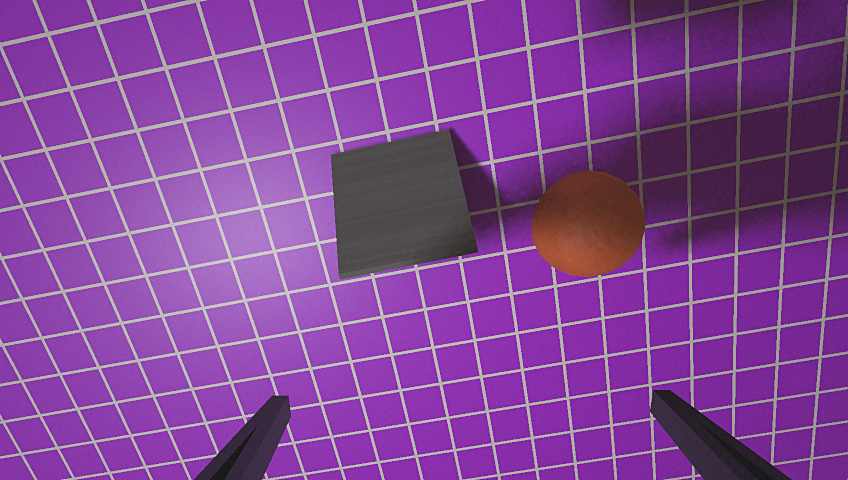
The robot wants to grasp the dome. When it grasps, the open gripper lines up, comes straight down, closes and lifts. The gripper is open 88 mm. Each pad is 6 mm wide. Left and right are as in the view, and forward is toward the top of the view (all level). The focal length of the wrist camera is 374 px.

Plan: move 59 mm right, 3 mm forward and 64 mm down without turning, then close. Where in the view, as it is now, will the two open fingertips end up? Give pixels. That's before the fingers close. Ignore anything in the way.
(489, 291) and (706, 288)

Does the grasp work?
No.

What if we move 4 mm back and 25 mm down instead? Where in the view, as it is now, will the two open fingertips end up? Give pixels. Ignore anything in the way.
(318, 362) and (602, 358)
